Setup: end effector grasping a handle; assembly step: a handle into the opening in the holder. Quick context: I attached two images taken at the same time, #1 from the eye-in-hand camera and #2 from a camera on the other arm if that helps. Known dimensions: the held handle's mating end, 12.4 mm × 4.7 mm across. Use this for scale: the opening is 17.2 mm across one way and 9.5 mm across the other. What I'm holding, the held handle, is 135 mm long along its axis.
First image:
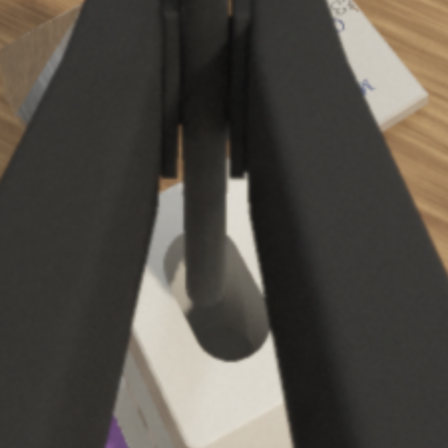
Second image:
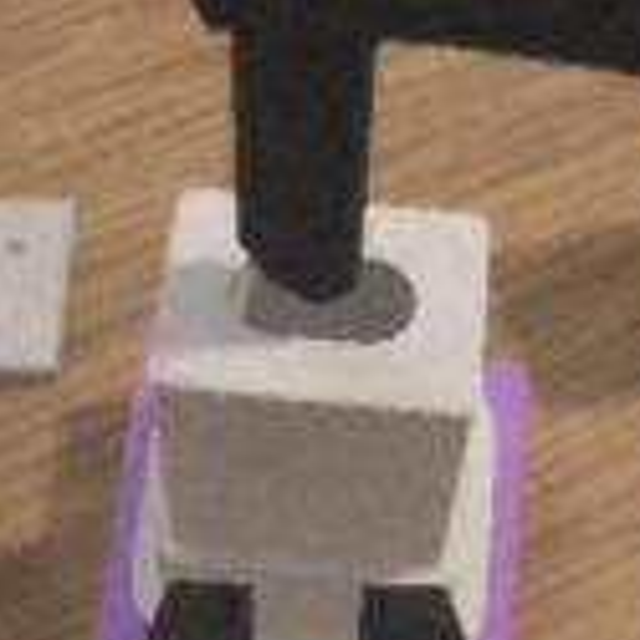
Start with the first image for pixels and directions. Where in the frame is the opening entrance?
(216, 292)

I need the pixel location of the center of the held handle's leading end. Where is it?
(205, 269)

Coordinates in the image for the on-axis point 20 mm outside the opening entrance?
(203, 223)

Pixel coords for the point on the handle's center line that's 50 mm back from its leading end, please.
(205, 41)

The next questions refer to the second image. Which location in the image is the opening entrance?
(322, 295)

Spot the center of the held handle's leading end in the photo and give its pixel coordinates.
(298, 282)

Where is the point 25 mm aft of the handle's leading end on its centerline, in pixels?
(301, 88)

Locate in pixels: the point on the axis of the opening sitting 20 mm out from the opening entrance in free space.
(327, 166)

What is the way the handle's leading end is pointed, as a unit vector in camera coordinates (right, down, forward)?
[-0.01, 0.56, 0.83]

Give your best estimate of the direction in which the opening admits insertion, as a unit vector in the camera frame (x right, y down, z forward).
[-0.01, 0.49, 0.87]

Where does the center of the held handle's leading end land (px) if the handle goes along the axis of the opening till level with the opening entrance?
(297, 294)

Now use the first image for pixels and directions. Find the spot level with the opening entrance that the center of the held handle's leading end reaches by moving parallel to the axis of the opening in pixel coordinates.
(207, 276)

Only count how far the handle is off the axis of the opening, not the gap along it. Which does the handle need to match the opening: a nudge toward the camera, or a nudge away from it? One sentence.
It needs a nudge toward the camera.

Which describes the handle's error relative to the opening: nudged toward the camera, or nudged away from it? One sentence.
It's nudged away from the camera.

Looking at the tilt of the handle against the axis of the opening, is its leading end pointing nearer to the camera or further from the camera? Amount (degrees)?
Nearer, 2°

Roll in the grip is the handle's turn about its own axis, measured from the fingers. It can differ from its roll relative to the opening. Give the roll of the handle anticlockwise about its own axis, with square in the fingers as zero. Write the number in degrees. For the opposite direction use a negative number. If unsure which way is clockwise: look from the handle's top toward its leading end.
0

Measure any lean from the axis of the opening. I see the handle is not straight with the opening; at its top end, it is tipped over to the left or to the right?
It is tipped to the right.

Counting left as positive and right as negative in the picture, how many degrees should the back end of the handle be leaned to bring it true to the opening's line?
5°

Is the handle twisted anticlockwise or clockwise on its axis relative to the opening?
Clockwise
